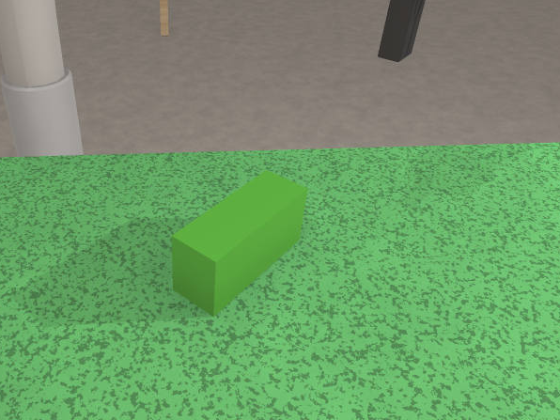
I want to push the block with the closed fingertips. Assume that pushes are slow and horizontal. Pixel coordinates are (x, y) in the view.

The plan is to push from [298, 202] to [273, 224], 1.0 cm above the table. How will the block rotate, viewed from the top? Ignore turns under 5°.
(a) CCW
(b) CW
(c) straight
c
